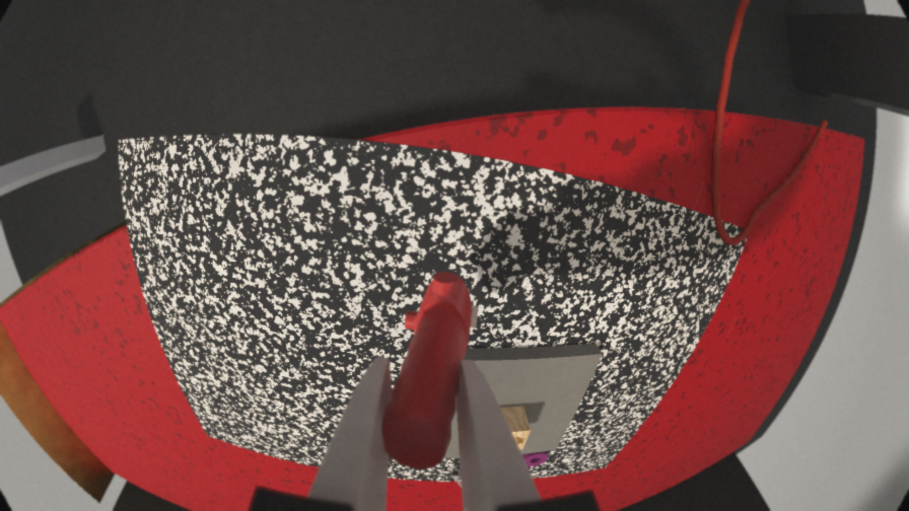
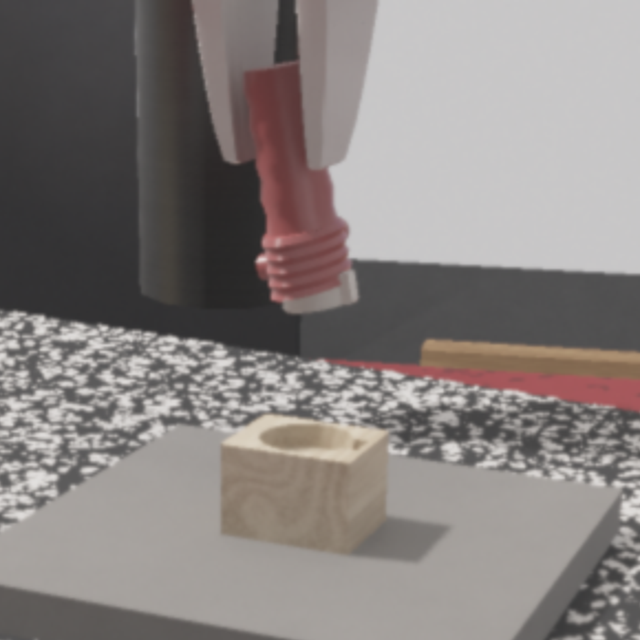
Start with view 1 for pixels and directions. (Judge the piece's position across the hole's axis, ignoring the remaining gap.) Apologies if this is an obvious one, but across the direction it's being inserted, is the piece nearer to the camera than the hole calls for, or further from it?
nearer
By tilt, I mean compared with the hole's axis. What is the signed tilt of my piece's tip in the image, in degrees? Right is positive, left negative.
11°
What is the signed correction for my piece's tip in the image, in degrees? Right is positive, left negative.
-11°
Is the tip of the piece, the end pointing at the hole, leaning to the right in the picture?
Yes
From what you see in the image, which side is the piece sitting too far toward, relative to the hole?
The left
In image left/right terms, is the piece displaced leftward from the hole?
Yes
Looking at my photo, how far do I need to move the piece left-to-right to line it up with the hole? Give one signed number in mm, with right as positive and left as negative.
+16.0 mm
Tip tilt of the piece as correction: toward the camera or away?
As correction, the tip should be tilted 2° toward the camera.
